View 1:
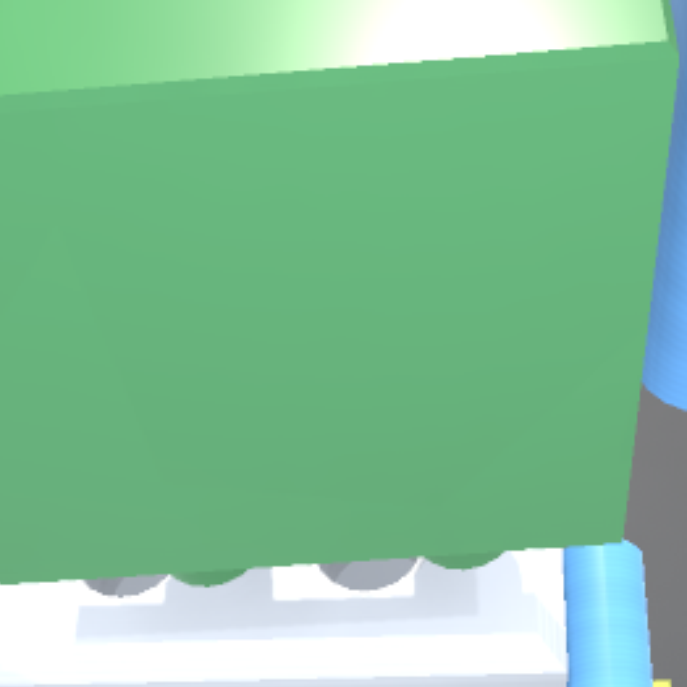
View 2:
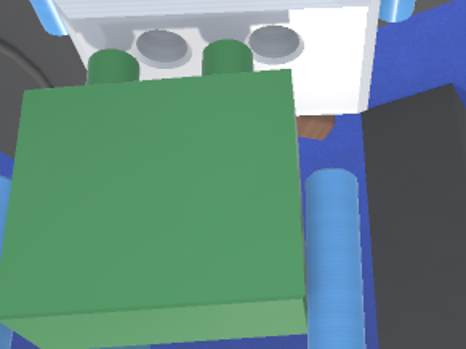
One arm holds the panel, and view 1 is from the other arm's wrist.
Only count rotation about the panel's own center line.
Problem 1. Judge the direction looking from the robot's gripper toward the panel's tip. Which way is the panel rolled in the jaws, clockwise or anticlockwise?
anticlockwise
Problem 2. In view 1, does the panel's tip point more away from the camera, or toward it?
away
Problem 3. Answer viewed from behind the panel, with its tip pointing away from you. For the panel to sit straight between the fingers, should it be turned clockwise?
yes
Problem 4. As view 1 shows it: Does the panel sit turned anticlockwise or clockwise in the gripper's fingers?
anticlockwise
